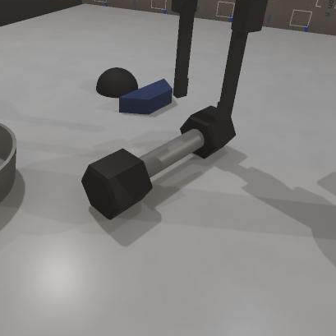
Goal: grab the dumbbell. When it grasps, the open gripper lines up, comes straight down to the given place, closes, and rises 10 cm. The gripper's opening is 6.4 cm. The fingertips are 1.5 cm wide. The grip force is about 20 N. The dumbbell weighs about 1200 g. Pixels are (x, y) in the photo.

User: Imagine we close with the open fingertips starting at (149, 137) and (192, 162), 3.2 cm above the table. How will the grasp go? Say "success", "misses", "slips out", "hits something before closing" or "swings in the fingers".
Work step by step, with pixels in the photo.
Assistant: Way in: clear.
The fingers overlap it by 0.5 cm from their tips.
They meet a corner or a slope.
That's too steep for friction to hold.
Answer: slips out
